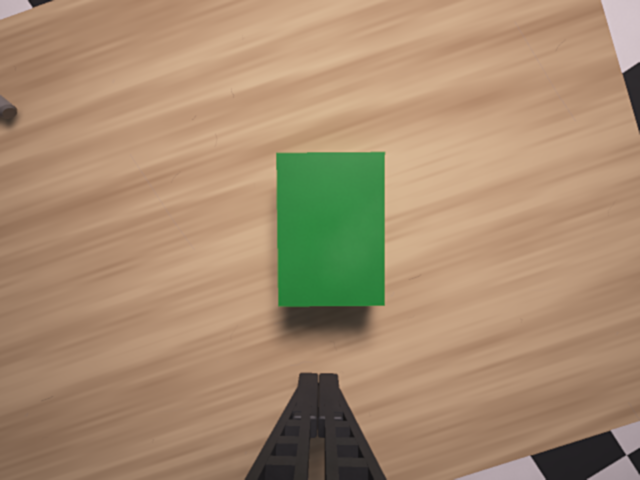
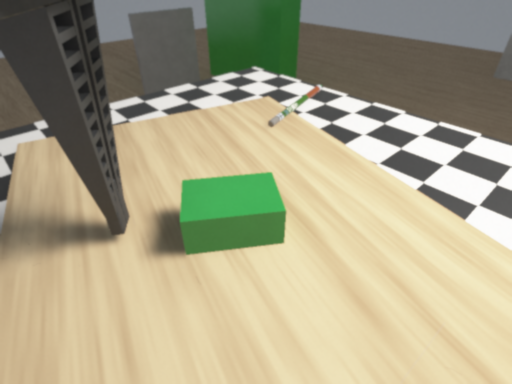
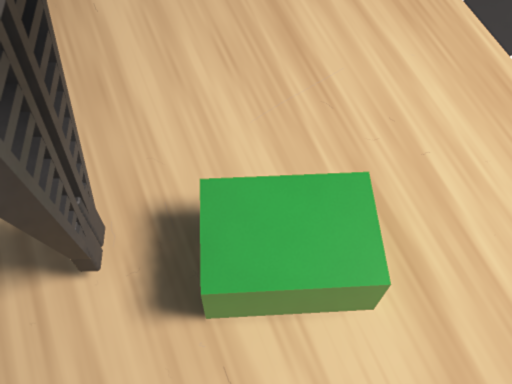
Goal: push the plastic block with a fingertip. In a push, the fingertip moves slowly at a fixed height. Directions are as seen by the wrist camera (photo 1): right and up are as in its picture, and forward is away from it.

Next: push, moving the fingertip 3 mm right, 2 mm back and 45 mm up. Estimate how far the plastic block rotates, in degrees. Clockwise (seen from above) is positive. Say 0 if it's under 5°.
0

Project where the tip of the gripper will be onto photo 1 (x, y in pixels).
[326, 282]

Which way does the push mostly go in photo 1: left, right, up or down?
up
